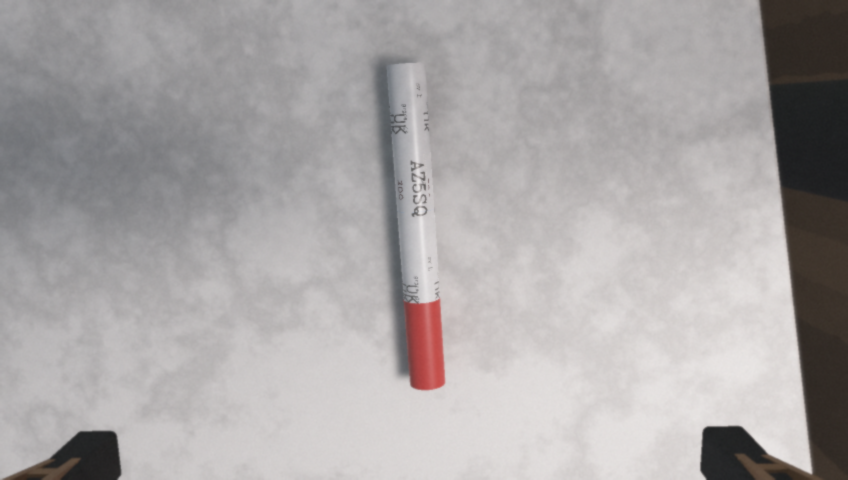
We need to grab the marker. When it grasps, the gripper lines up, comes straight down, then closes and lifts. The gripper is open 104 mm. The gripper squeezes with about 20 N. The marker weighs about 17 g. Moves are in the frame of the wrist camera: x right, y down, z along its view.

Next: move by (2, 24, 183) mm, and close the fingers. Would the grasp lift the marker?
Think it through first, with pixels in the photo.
Open fingertips: (308, 376) and (536, 373)
Their height above the table: 6 mm
Way in: clear.
The fingers overlap it by 10 mm from their tips.
Width at the pads: 15 mm
Once gripped, the pads press on it head-on.
Weight: about 17 g
Center of mass: (417, 232), 68 mm horizontally from the middle of where it's gripped
The pads can hold that.
Answer: Yes.

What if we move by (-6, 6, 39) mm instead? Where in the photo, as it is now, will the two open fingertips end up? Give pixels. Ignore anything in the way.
(168, 426) and (603, 422)

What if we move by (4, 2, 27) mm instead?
(194, 422) and (667, 418)

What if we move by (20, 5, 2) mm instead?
(235, 478) and (809, 474)

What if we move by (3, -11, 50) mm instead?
(221, 346) and (629, 341)

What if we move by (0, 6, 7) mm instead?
(138, 474) and (683, 470)
